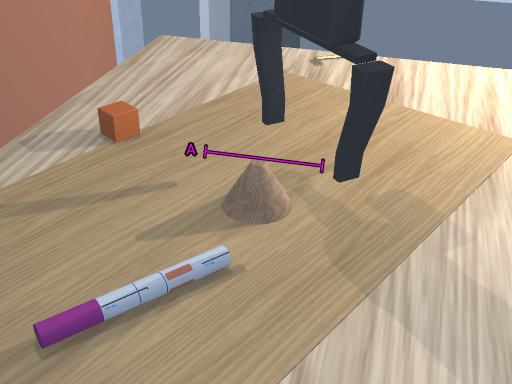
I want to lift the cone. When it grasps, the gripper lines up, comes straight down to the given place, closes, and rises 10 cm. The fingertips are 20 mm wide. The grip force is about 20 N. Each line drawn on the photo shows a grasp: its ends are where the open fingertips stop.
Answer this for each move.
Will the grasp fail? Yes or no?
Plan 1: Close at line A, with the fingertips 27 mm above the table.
Yes
